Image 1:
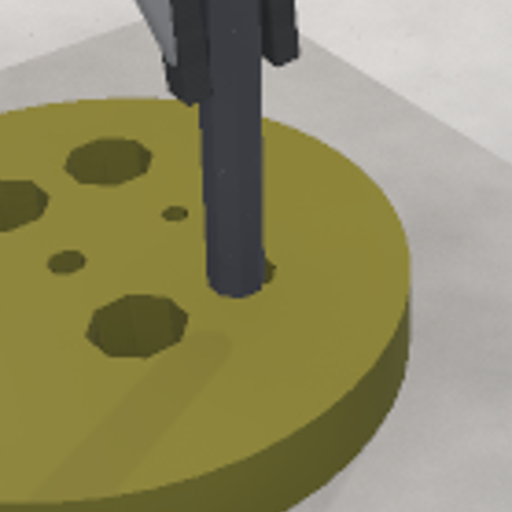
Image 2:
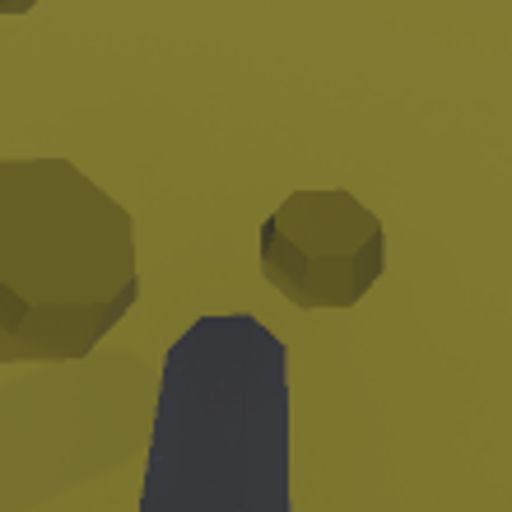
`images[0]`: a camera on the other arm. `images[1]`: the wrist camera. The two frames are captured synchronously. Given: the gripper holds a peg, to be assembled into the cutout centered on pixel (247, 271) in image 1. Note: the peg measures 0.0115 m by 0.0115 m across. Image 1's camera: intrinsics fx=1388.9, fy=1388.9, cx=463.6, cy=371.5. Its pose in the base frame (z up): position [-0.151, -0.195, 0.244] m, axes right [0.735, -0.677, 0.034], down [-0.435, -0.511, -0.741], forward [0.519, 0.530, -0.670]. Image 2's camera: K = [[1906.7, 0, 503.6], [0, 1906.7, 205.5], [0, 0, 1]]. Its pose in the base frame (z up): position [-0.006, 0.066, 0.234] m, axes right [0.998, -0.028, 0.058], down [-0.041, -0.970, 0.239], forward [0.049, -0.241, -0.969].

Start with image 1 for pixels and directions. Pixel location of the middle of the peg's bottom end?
(236, 281)

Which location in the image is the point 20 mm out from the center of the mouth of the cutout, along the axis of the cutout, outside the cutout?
(241, 198)

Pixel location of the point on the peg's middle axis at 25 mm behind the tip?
(233, 182)

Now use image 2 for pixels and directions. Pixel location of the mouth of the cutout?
(322, 249)

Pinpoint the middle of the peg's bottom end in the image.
(227, 372)

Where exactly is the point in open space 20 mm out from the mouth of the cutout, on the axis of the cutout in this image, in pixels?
(314, 307)

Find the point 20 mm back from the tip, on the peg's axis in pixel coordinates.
(222, 445)

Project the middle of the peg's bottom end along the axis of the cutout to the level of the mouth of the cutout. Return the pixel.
(234, 346)

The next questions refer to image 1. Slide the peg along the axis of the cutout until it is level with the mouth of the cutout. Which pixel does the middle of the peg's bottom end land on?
(239, 310)

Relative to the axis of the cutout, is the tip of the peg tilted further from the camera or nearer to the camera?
nearer

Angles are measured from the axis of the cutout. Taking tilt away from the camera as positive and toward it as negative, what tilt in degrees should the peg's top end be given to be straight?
-2°

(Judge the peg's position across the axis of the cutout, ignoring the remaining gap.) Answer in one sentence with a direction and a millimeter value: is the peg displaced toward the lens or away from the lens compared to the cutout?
It is displaced 13 mm toward the lens.

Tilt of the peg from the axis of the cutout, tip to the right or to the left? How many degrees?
left, 3°

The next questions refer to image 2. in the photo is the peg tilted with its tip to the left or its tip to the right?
left
